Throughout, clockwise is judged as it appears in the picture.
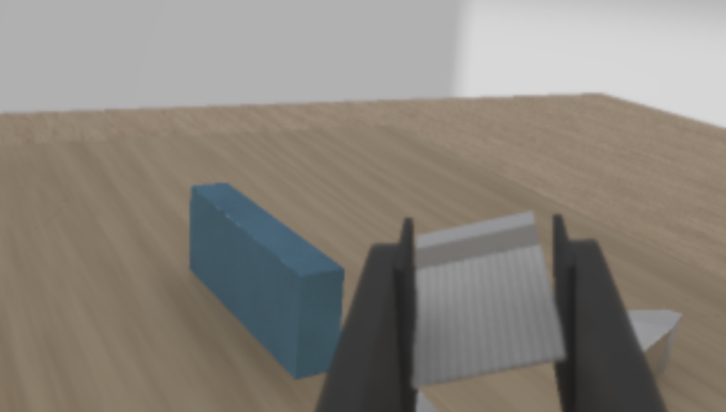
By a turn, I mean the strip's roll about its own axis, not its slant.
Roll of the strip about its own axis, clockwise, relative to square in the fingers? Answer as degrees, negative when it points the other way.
-11
